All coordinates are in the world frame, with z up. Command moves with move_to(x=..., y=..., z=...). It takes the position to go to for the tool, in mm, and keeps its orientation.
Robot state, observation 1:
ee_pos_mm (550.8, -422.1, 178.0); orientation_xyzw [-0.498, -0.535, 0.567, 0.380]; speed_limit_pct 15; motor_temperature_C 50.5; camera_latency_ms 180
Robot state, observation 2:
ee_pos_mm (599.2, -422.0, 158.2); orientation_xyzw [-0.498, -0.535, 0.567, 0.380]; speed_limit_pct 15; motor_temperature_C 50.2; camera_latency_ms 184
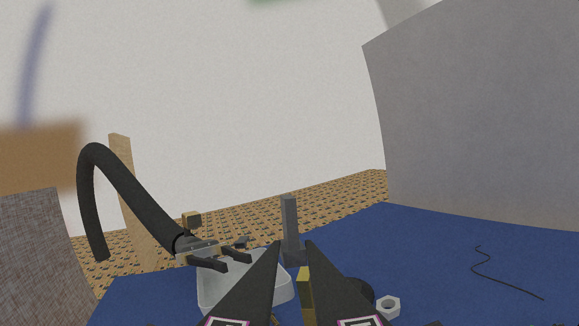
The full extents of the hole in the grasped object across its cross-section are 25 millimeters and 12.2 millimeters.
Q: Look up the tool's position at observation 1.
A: (550.8, -422.1, 178.0)
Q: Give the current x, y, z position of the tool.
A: (599.2, -422.0, 158.2)
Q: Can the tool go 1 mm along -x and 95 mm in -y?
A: move_to(x=598.2, y=-517.0, z=158.2)
